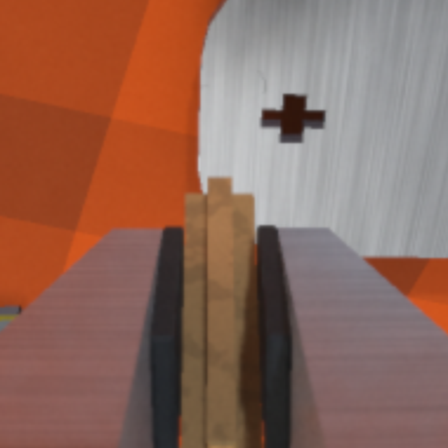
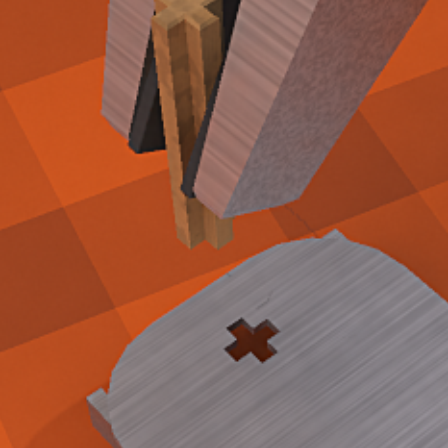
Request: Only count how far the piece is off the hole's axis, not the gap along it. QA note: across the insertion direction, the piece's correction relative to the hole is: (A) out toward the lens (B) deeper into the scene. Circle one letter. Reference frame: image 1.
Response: B
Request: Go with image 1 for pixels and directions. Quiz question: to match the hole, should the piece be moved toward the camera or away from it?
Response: Away from it
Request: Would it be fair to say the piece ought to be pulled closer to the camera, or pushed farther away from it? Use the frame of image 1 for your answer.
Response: pushed
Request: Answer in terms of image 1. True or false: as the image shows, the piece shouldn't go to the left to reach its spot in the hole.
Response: True
